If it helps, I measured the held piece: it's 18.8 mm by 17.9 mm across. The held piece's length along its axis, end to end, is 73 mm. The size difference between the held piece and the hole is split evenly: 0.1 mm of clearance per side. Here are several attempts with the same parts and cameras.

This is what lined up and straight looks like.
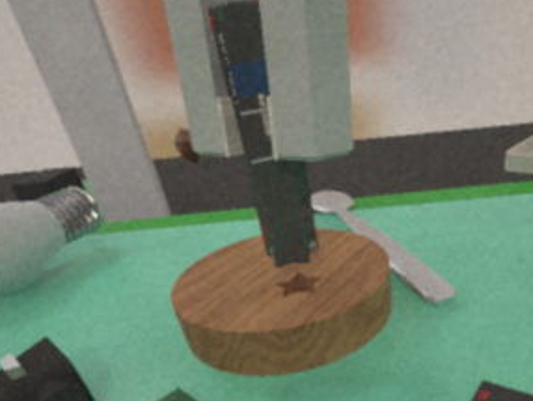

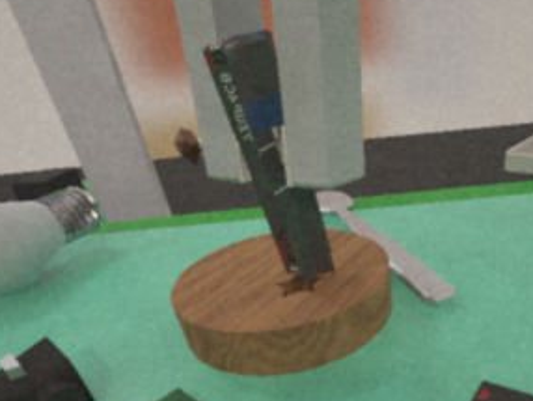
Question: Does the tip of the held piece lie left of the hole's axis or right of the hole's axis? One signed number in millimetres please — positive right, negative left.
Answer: 6.2

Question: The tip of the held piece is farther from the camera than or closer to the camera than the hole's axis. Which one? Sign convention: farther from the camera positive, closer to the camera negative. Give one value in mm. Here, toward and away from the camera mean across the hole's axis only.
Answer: 1.9

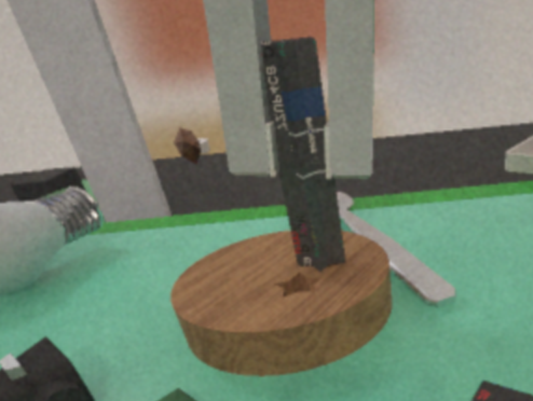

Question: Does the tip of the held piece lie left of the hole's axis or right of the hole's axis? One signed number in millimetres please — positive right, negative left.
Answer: 10.3

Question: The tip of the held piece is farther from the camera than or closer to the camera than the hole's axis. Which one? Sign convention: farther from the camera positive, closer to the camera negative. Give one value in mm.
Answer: 11.4

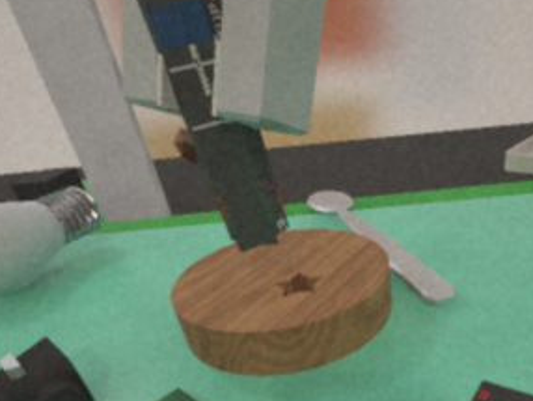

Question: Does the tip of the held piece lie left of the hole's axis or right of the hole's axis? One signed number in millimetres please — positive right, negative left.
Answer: -9.2

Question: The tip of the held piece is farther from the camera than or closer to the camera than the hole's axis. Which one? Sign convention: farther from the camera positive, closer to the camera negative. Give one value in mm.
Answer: -11.6

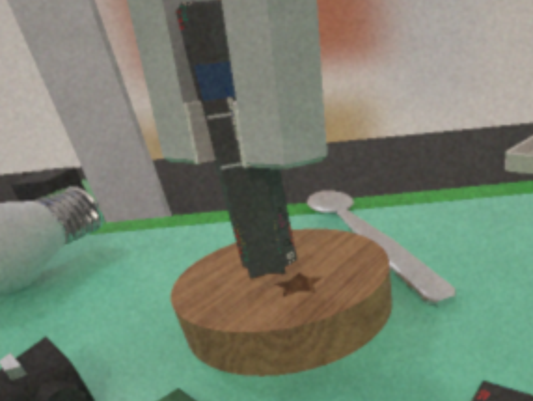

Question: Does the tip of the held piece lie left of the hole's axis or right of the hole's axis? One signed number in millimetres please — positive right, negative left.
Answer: -8.7

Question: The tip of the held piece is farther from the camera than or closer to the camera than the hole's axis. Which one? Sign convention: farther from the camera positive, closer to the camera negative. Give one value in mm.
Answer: -6.2

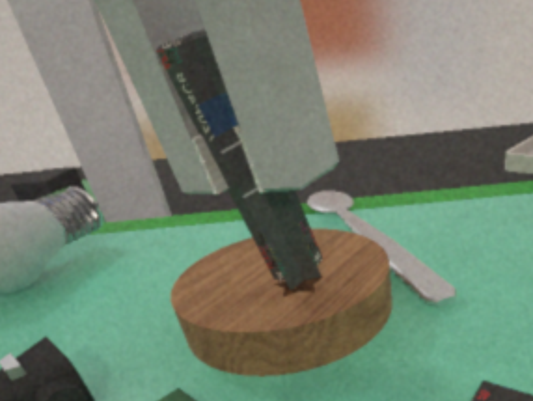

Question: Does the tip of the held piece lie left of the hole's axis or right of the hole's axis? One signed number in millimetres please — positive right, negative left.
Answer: 1.5

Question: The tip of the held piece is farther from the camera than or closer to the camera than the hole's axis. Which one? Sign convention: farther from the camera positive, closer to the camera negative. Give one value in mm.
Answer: -5.8

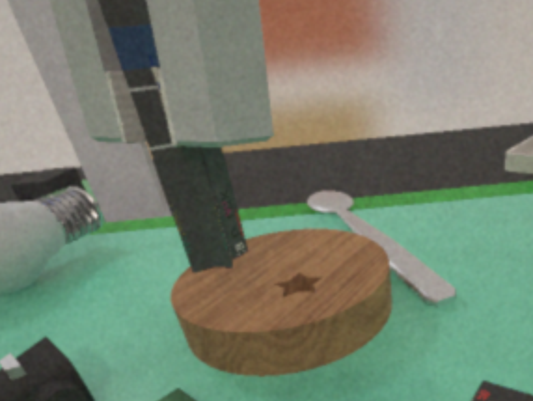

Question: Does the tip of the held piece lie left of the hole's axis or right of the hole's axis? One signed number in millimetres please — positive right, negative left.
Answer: -24.0

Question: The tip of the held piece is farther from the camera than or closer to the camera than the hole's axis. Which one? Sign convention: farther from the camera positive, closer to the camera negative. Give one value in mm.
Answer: -11.9

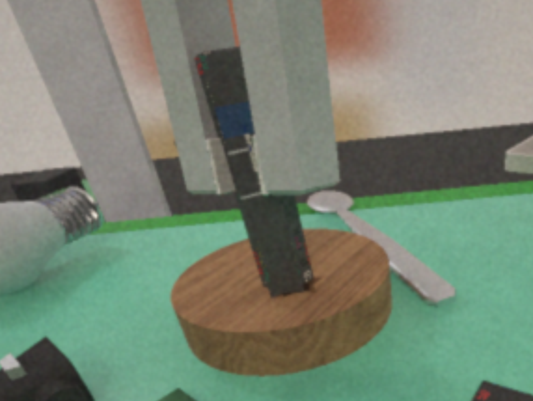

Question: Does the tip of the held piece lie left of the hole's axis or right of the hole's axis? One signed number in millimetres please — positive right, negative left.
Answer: -3.9

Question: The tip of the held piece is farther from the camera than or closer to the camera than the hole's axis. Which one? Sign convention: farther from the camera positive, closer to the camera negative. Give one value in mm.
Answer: -2.7
